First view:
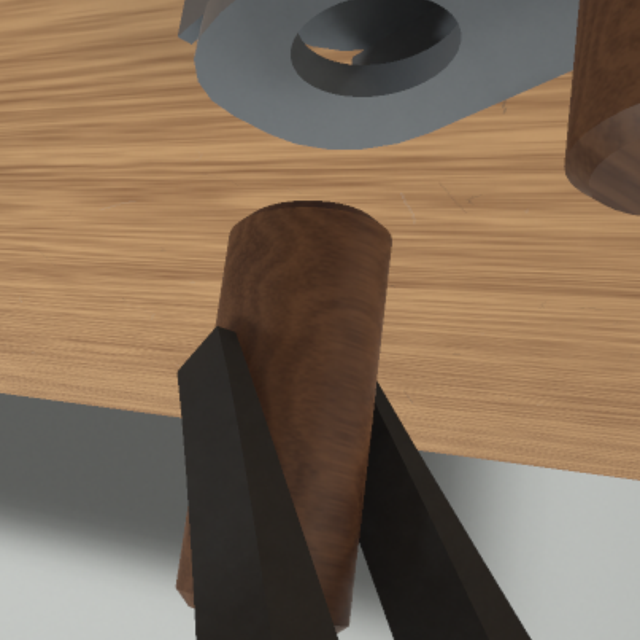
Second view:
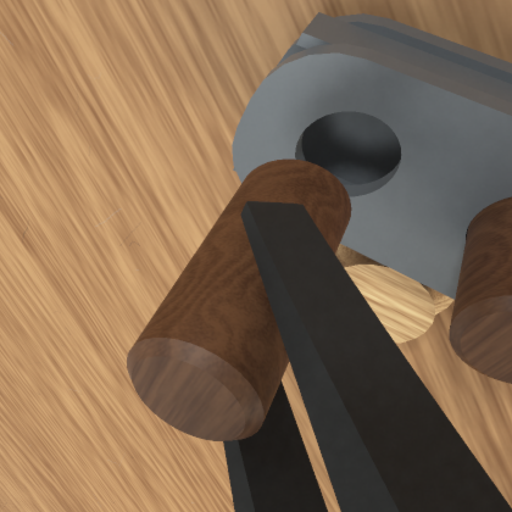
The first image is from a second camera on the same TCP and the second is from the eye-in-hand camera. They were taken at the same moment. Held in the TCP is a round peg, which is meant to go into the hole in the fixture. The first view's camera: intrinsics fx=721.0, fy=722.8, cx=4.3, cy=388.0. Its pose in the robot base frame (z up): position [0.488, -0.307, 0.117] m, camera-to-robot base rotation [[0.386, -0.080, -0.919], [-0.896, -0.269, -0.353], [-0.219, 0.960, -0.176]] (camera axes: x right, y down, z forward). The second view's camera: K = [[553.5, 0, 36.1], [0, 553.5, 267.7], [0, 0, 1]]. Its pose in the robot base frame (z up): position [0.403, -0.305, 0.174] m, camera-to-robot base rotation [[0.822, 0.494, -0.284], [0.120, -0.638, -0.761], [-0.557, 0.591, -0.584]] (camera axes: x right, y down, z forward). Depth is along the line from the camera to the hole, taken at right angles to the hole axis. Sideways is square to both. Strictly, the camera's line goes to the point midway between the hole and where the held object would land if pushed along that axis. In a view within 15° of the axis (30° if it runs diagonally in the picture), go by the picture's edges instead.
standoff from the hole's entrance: 28.1 mm
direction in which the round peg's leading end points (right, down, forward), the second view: [0.56, -0.61, 0.56]
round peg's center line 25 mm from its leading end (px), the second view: [255, 272]
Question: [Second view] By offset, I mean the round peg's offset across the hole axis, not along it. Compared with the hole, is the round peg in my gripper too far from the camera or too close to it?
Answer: It's too close to the camera.
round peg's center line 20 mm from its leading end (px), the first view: [291, 357]
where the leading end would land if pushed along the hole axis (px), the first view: [334, 63]
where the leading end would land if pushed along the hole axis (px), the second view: [327, 141]
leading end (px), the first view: [308, 229]
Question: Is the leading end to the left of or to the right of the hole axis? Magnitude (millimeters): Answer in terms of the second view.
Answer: 5.2 mm left
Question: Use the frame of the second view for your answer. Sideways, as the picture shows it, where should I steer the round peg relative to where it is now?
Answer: Further right
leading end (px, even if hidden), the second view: [294, 201]
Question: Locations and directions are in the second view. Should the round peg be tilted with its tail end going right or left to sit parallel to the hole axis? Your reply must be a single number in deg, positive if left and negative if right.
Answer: -0.1
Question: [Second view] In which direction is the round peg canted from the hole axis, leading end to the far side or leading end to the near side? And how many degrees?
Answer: 1.5 degrees to the near side
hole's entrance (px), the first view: [371, 50]
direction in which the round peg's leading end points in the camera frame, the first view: [0.19, -0.97, 0.17]
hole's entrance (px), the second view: [345, 156]
